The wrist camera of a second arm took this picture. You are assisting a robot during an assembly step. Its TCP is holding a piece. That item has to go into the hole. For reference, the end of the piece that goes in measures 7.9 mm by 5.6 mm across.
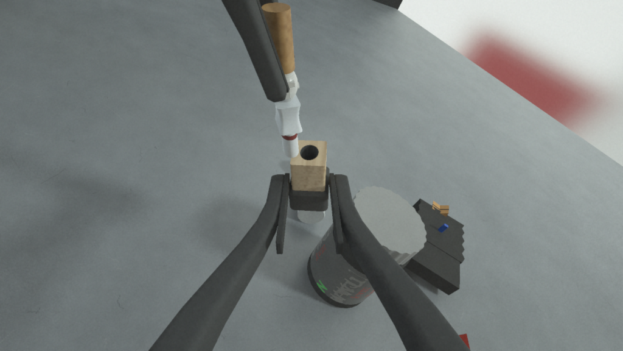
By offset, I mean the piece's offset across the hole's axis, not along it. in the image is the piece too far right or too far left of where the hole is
too far left
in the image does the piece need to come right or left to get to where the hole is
right
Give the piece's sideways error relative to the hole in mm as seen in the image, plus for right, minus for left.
-6.7 mm
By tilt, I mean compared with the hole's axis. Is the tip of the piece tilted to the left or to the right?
The tip is tilted to the right.
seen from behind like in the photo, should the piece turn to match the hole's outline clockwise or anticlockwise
clockwise
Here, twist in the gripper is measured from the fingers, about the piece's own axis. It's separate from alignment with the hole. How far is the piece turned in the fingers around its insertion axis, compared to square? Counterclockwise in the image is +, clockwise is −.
19°
